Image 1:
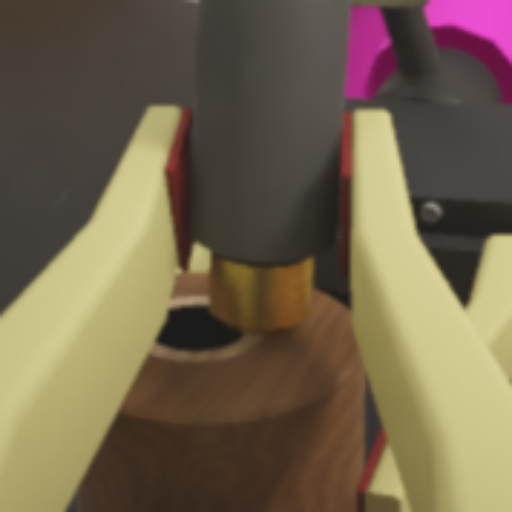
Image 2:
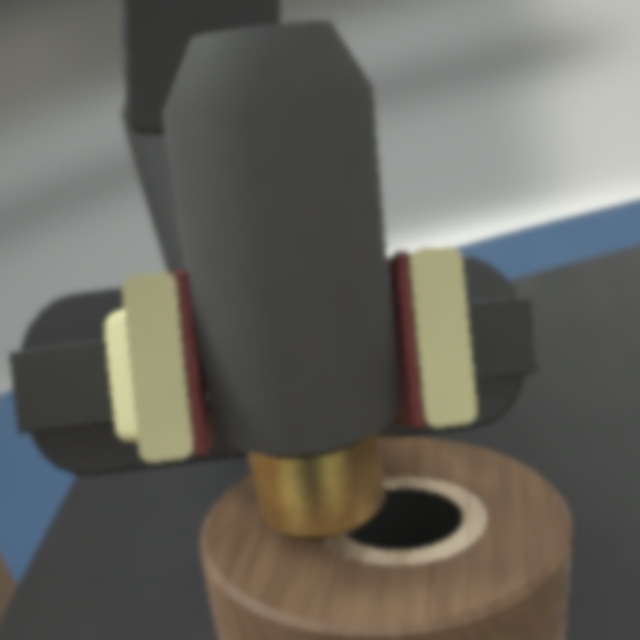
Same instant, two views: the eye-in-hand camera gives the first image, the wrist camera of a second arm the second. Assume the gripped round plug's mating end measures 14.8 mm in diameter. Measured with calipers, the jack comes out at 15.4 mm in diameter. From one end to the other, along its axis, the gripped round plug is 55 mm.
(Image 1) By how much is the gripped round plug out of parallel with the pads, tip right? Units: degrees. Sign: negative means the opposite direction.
-4

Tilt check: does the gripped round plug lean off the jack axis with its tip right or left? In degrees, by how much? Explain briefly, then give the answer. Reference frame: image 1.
Tip at (258, 319)
30 mm back along its center line: (267, 127)
If it were straight, that would be at (253, 127)
The difference has a component of 14.5 px right
At about 7.25 px/mm, that's 14.5 / 7.25 = 2.0 mm
Its back end leans asin(2.0 / 30) = 4° that way, so its tip points left
Answer: left, 4 deg

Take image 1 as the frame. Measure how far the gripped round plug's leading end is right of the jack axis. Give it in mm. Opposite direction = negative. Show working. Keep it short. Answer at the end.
Tip at (258, 319), jack at (196, 327)
Gap along the axis ≈ 1.8 mm
Pushed straight in, it lands at (259, 329)
Its miss has a component of 62.2 px right
Scale that way ≈ 6.78 px/mm
Offset = 62.2 / 6.78 = 9.2 mm
Answer: 9.2
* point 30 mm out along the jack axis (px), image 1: (187, 138)
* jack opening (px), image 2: (401, 517)
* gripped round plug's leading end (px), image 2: (325, 515)
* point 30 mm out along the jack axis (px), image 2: (391, 275)
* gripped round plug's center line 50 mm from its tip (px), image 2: (266, 78)
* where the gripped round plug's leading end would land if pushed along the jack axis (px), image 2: (326, 528)
